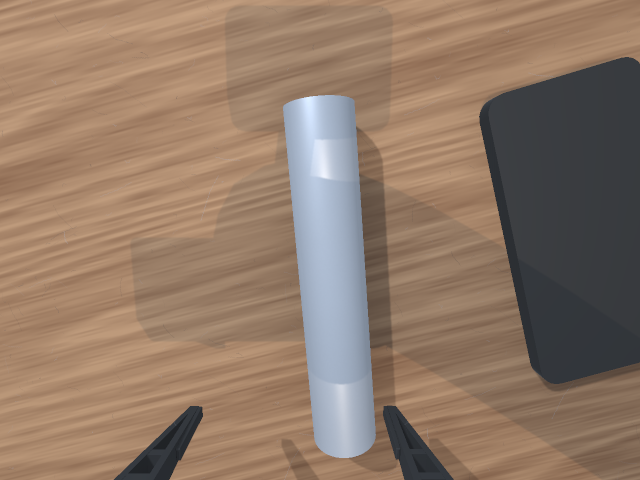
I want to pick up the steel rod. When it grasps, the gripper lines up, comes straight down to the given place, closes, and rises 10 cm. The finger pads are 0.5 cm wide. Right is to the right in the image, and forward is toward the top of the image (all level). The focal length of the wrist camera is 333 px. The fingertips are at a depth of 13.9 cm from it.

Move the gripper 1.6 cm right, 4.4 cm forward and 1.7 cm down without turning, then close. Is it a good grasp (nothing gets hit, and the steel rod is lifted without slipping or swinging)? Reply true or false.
false

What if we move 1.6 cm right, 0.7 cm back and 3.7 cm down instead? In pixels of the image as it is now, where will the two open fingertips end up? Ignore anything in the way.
[257, 377] and [398, 376]

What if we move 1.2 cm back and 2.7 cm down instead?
[222, 398] and [371, 398]

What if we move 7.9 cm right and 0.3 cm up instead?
[393, 414] and [575, 413]
